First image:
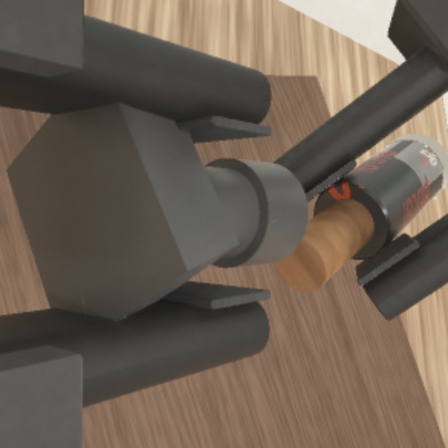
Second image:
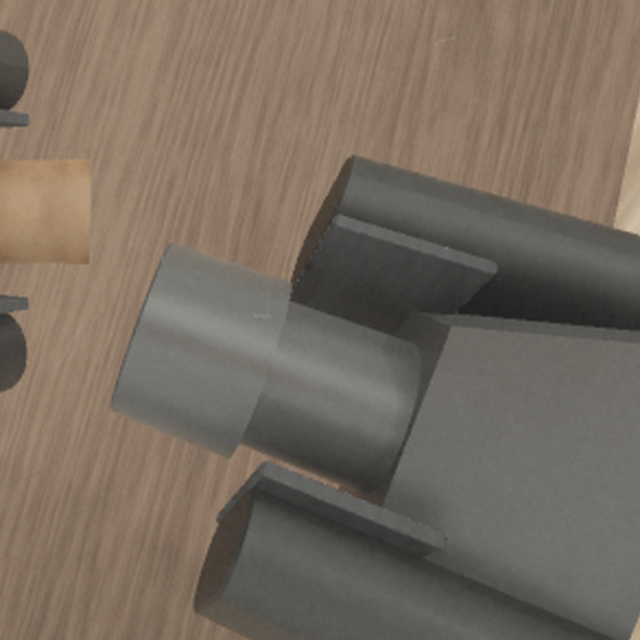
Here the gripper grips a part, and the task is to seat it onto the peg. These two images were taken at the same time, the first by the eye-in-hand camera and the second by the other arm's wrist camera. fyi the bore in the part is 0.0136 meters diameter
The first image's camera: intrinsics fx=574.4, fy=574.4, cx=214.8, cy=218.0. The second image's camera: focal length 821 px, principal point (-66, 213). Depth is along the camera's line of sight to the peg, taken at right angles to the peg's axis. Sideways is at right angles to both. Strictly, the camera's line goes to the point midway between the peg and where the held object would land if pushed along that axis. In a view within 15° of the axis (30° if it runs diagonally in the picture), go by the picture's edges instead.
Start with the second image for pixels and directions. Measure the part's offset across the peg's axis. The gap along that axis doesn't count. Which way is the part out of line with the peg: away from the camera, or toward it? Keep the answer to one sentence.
It is out of line toward the camera.
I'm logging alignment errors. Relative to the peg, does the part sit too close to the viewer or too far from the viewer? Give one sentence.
It sits too close to the viewer.
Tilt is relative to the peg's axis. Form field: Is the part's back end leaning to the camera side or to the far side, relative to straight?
The back end leans 9° to the camera side.
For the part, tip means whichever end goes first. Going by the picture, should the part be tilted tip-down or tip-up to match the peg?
tip-down
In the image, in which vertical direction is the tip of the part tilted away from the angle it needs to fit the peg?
Up
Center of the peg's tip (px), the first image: (298, 265)
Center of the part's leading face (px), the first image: (265, 213)
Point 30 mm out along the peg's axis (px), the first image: (213, 338)
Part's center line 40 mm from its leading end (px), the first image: (105, 212)
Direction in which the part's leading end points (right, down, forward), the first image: [0.65, 0.00, 0.76]
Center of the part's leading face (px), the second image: (140, 325)
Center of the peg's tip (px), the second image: (89, 212)
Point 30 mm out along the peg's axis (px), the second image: (355, 213)
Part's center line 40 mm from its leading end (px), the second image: (542, 476)
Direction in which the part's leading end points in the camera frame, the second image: [-0.89, -0.32, 0.32]
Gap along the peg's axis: 5.6 mm
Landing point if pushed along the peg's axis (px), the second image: (89, 324)
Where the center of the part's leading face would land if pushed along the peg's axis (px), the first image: (280, 203)
